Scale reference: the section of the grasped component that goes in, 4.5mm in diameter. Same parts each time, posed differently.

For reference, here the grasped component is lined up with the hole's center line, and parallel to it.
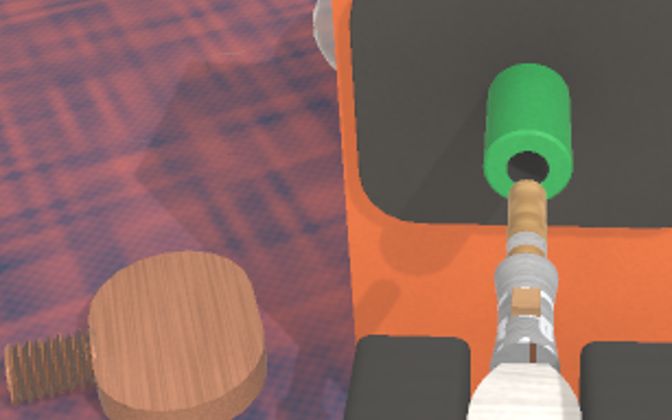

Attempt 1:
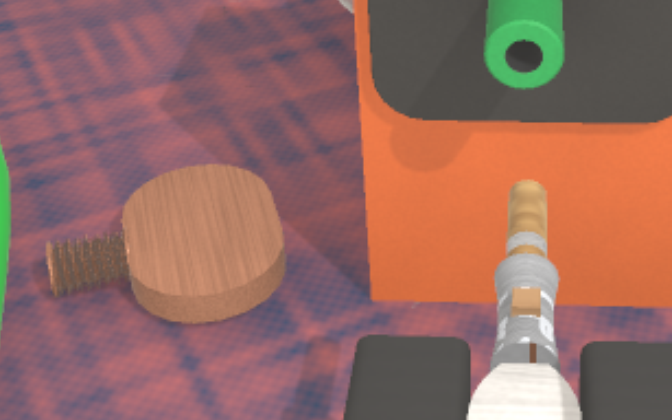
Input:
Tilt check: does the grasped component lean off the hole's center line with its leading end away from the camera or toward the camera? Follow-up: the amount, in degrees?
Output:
0°
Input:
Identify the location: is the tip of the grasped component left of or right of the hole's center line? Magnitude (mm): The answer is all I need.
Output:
Right, 0.7 mm
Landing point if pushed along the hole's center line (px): [529, 74]
